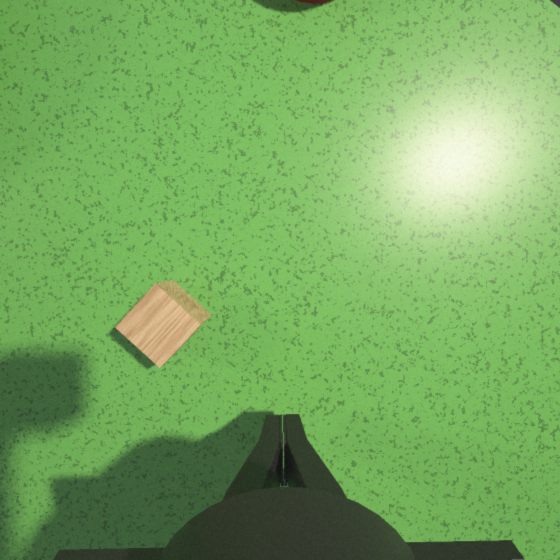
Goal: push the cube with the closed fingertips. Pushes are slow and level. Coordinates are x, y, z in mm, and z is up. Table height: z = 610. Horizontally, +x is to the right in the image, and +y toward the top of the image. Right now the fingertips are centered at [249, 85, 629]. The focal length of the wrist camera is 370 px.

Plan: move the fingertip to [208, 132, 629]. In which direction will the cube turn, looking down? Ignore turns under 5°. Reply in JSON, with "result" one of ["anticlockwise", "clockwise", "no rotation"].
{"result": "anticlockwise"}

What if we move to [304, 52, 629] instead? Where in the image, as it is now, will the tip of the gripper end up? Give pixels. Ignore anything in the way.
[416, 513]
